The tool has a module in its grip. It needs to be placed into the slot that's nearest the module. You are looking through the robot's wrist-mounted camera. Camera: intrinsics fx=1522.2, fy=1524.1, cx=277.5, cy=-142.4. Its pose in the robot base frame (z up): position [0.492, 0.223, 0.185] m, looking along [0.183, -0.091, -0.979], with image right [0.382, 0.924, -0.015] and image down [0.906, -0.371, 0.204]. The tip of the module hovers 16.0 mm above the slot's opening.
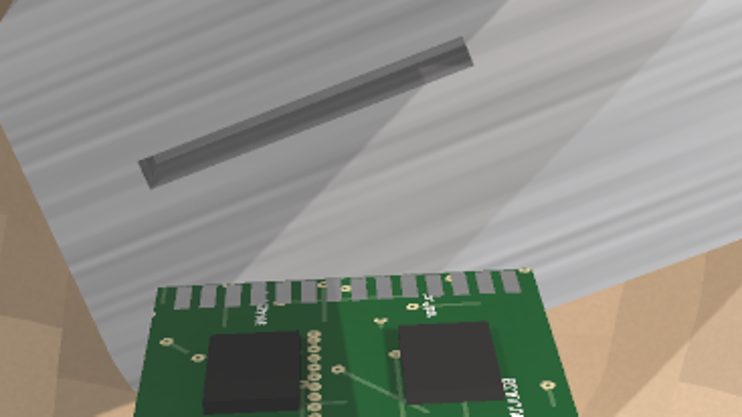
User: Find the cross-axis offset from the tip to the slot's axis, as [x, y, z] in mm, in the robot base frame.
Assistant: [-9.1, 0.2, 0.0]

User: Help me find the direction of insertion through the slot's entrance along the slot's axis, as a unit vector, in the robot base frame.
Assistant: [0.00, 0.00, -1.00]

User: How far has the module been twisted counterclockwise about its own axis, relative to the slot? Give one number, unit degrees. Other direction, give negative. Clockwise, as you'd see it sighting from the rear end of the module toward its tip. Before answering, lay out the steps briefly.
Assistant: Across its tip, its midline runs from (158, 295) to (531, 276)
Matched to the slot, that would run from (173, 349) to (519, 220)
So it's rolled about 19° clockwise
Answer: -19

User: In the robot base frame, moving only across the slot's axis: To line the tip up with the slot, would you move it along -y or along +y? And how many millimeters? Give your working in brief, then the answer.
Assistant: Move right ≈ -2.9 mm, along [0.35, 0.94, 0.00]
Move farther from the camera ≈ -8.6 mm, along [0.94, -0.35, 0.00]
y: -2.9 × 0.94 + -8.6 × -0.35 = 0.3 mm
Answer: +y, 0.3 mm

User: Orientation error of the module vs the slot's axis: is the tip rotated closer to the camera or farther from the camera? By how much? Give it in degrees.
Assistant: 0°

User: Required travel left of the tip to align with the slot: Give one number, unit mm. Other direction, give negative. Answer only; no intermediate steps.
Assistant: +2.9

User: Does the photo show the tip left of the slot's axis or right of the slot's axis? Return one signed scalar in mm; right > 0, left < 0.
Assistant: +2.9

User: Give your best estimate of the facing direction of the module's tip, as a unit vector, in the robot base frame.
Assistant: [0.00, 0.00, -1.00]

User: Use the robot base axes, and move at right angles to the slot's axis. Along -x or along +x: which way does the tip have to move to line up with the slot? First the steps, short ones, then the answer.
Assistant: Move right ≈ -2.9 mm, along [0.35, 0.94, 0.00]
Move farther from the camera ≈ -8.6 mm, along [0.94, -0.35, 0.00]
x: -2.9 × 0.35 + -8.6 × 0.94 = -9.1 mm
Answer: -x

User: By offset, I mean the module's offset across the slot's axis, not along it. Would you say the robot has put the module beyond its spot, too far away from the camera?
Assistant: Yes

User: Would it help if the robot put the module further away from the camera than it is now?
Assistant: No

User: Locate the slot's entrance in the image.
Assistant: (304, 113)

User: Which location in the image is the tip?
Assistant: (344, 285)

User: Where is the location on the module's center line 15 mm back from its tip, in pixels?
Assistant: (350, 386)

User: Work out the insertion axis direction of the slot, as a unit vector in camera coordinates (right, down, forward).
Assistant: [0.01, -0.20, 0.98]

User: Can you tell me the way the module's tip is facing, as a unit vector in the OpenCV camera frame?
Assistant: [0.01, -0.20, 0.98]

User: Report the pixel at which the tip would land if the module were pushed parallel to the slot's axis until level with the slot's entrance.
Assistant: (339, 201)

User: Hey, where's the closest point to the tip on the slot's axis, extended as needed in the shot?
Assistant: (304, 187)
